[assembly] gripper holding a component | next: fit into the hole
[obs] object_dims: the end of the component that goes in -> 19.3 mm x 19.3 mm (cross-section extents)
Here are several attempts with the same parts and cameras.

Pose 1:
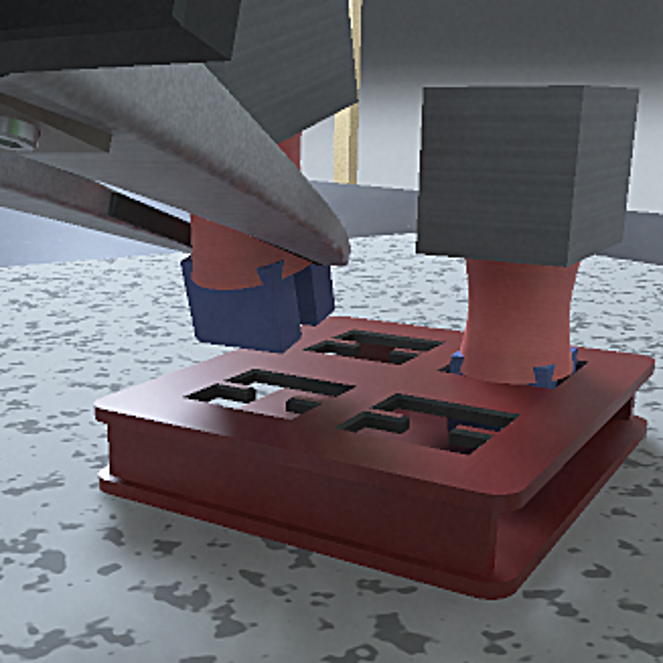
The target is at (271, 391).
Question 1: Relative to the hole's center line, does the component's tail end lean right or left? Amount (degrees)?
left, 8 degrees
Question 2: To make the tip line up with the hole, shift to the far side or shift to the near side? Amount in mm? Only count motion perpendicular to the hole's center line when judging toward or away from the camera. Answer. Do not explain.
near side, 10 mm
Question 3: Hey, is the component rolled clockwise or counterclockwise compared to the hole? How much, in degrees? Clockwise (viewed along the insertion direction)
0 degrees
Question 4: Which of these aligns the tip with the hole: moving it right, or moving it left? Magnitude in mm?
right, 1 mm
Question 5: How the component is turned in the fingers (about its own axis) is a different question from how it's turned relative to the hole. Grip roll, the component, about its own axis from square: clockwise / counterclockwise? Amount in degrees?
0 degrees
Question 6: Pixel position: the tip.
(266, 327)
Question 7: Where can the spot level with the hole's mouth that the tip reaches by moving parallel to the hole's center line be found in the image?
(267, 377)
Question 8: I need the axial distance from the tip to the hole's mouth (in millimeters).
10 mm

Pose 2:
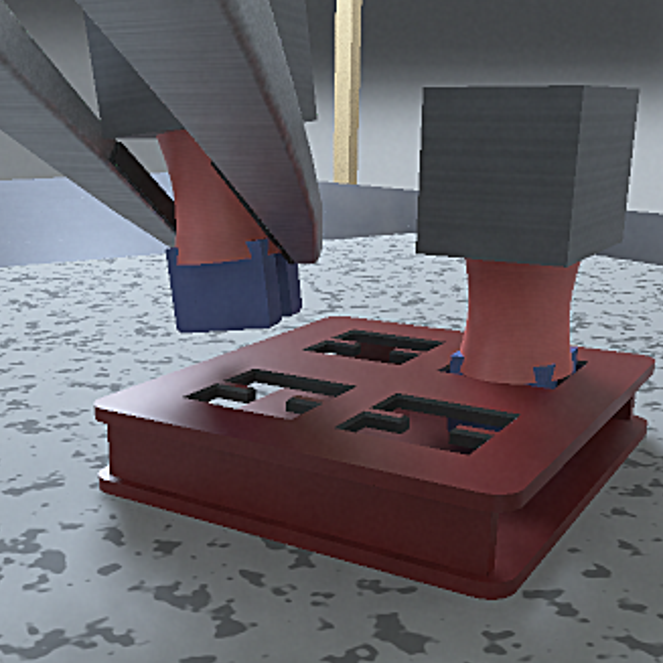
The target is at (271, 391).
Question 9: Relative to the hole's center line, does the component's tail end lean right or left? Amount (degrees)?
left, 6 degrees
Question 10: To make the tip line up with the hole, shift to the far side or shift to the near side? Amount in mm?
near side, 18 mm
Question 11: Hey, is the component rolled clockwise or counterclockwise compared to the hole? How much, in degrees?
counterclockwise, 13 degrees
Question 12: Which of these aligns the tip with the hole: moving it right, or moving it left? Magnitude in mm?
right, 5 mm
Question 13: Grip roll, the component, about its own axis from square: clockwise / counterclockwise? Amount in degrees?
counterclockwise, 13 degrees
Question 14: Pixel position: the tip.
(241, 322)
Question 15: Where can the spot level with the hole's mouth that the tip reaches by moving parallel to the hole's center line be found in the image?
(242, 365)
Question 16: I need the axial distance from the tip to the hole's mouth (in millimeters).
9 mm

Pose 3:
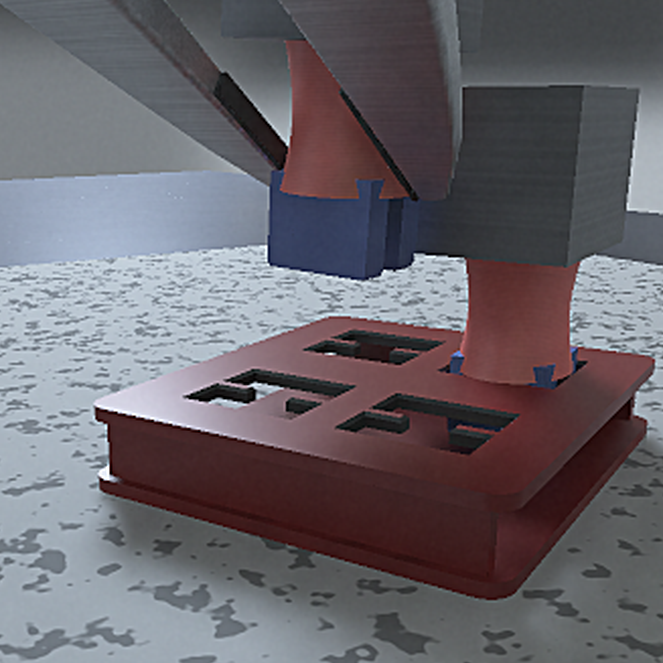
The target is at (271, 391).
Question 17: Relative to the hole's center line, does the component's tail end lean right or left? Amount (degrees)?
right, 3 degrees
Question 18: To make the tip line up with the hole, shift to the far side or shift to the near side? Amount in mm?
near side, 4 mm
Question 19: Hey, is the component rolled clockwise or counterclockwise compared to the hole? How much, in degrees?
0 degrees
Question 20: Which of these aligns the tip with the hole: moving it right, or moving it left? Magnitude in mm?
left, 13 mm
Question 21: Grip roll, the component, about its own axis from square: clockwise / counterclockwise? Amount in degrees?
0 degrees
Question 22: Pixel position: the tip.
(341, 266)
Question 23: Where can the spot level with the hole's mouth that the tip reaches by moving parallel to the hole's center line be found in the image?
(339, 386)
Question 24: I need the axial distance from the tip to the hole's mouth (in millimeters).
22 mm

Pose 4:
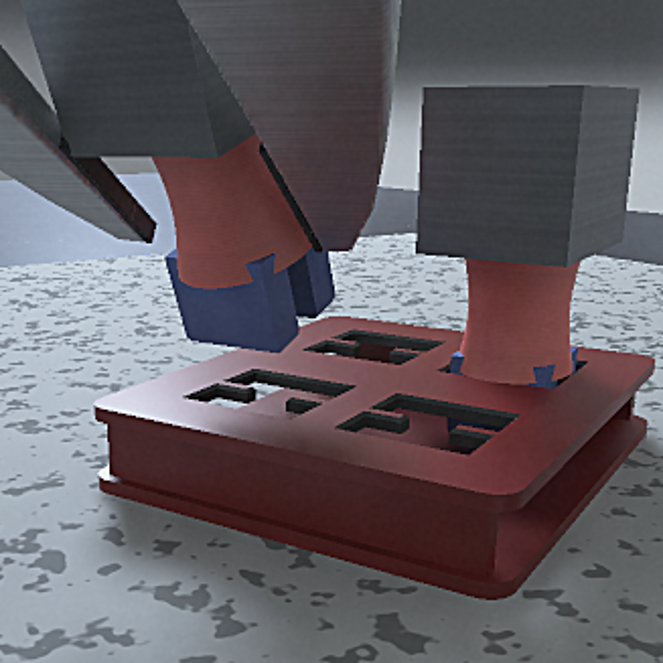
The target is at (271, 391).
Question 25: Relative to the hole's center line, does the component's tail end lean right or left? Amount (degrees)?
left, 11 degrees
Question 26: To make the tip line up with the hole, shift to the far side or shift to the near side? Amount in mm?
far side, 2 mm
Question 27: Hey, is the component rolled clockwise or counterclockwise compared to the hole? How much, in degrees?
clockwise, 1 degree
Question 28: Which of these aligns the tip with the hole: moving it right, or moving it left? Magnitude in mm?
right, 1 mm
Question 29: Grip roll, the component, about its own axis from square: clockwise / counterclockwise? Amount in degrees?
clockwise, 13 degrees
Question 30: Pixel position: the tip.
(262, 321)
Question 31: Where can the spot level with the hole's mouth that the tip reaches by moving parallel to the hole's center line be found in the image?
(263, 395)
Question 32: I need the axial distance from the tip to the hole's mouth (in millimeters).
14 mm

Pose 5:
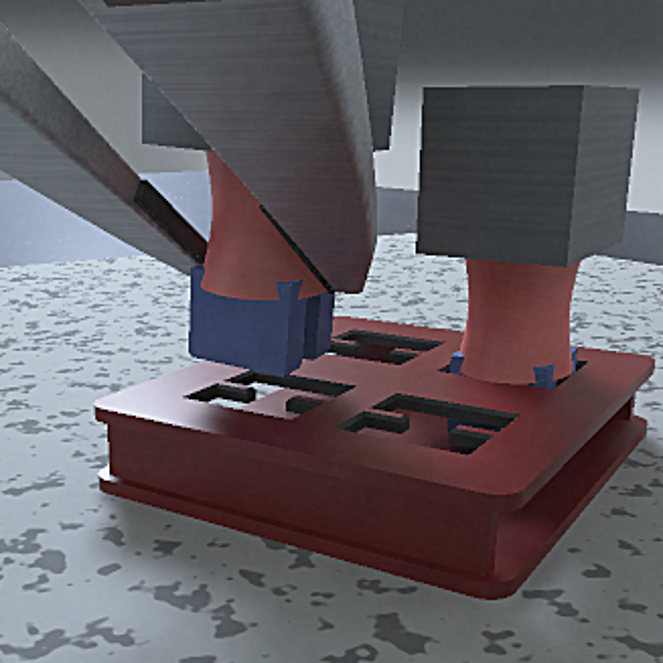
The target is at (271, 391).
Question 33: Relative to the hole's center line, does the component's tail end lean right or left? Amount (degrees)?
right, 4 degrees
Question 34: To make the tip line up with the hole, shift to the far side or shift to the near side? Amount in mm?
near side, 3 mm
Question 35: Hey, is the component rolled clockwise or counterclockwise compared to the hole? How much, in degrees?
counterclockwise, 6 degrees
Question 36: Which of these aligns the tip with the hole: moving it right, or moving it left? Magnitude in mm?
right, 2 mm
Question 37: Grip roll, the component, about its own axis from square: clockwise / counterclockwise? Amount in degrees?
0 degrees
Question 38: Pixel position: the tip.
(260, 355)
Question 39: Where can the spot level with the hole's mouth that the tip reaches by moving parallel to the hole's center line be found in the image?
(261, 387)
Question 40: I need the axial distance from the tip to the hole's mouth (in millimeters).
6 mm

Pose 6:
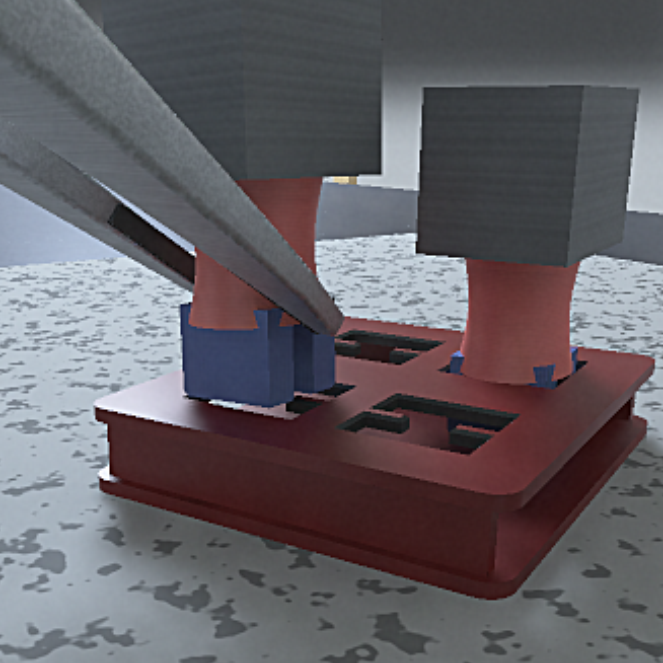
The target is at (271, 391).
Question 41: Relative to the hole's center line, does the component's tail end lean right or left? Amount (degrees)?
left, 2 degrees
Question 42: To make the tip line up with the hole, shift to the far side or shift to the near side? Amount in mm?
far side, 3 mm
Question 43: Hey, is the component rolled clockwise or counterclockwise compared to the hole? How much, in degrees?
clockwise, 4 degrees
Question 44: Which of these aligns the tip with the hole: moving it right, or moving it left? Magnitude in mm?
right, 2 mm
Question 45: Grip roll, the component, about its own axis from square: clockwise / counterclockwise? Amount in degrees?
counterclockwise, 15 degrees
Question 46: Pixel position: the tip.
(260, 391)
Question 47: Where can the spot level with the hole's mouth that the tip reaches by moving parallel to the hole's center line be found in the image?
(260, 397)
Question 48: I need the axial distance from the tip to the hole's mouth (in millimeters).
1 mm

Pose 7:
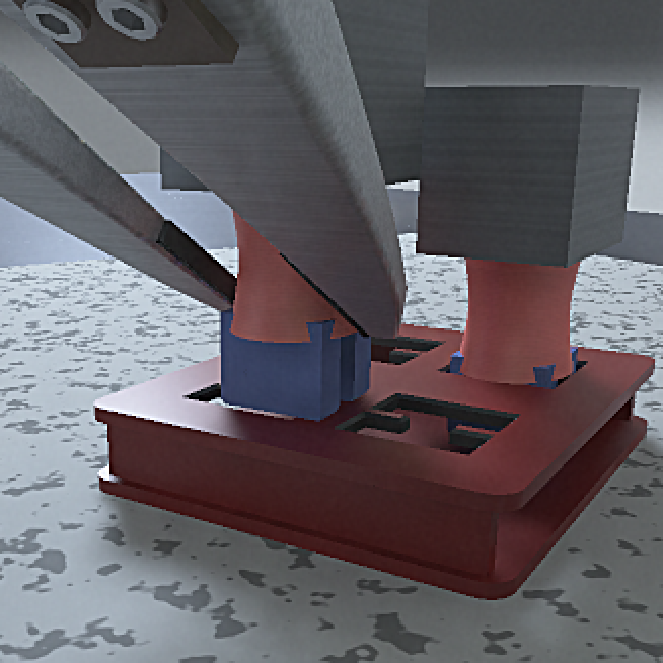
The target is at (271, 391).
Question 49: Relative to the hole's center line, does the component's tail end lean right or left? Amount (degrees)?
0 degrees
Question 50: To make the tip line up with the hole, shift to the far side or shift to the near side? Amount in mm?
far side, 6 mm
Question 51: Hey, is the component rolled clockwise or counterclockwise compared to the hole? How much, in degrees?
counterclockwise, 3 degrees
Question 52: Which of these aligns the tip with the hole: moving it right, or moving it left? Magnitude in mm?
left, 5 mm
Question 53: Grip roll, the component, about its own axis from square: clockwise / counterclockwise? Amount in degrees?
counterclockwise, 3 degrees
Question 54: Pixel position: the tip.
(297, 398)
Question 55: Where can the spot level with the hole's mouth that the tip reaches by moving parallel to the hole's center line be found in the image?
(297, 401)
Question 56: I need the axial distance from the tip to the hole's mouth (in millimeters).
1 mm

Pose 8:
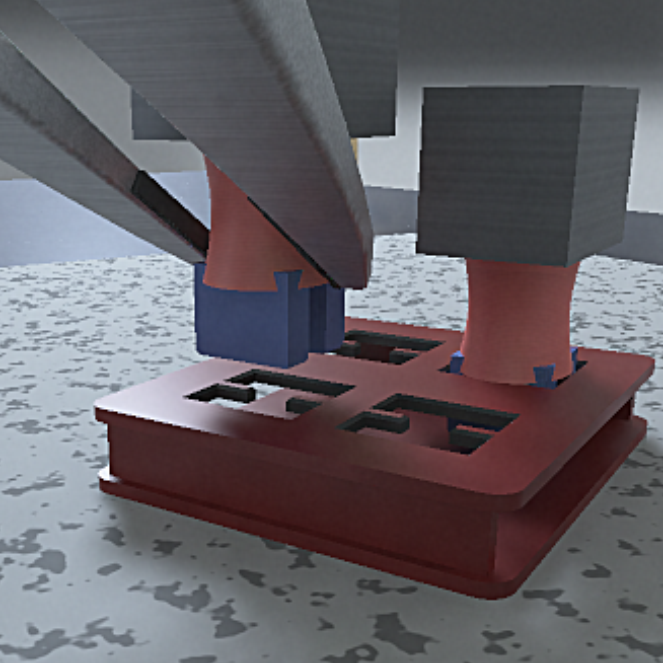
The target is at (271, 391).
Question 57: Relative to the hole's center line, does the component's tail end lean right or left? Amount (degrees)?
0 degrees
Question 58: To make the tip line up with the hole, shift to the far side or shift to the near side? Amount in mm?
0 mm
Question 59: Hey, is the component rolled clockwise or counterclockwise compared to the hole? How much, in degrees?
0 degrees
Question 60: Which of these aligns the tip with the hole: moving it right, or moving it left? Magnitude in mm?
0 mm
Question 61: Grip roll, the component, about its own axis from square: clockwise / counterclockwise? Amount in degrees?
0 degrees
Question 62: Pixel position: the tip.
(271, 350)
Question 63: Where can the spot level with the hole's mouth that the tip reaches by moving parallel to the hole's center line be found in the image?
(271, 391)
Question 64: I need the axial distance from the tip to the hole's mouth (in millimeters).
8 mm
